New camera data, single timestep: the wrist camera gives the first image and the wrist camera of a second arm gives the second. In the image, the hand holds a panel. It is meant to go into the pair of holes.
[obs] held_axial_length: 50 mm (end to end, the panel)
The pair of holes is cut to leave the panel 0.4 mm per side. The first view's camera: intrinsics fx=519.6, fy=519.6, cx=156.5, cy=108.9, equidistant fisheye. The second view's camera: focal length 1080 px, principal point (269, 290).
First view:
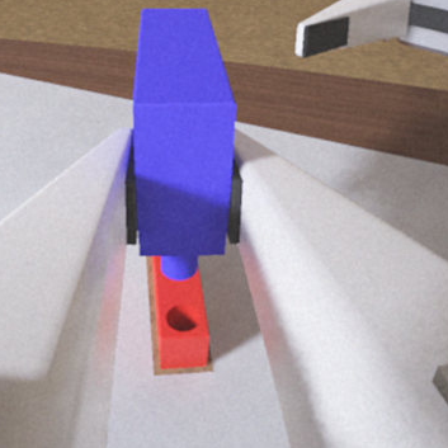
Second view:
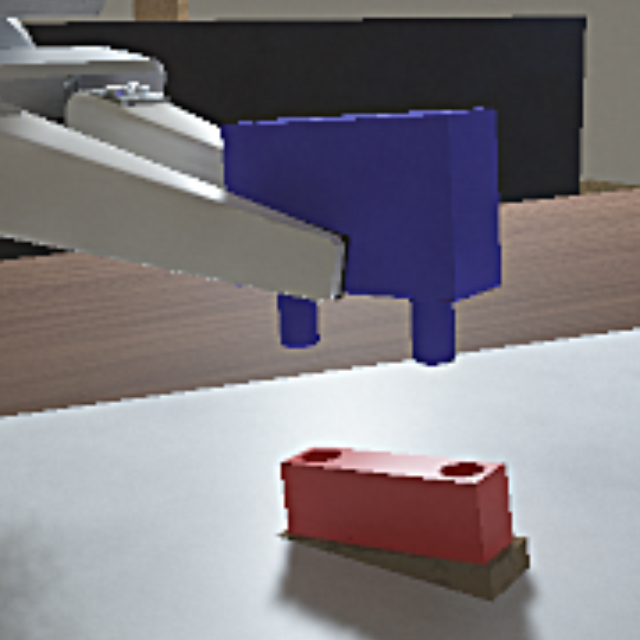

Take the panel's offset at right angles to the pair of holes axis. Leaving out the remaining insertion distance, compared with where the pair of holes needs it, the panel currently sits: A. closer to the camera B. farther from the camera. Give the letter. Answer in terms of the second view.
B
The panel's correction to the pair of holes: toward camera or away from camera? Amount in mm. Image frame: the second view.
Toward camera, 2.6 mm.
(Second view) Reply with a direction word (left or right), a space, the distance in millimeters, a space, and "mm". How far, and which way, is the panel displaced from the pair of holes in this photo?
left 2.4 mm
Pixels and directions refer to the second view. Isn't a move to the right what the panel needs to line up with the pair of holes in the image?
Yes
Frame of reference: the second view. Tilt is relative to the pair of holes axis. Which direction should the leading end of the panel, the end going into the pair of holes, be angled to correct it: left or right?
right
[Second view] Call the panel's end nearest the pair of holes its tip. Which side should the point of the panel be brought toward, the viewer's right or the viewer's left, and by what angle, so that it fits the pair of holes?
The viewer's right, 3.2°
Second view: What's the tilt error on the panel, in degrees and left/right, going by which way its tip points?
3.2° left
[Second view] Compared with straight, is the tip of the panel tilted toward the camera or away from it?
The tip is tilted 1.7° away from the camera.
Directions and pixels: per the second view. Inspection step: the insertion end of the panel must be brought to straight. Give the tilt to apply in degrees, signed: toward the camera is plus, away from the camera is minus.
1.7°
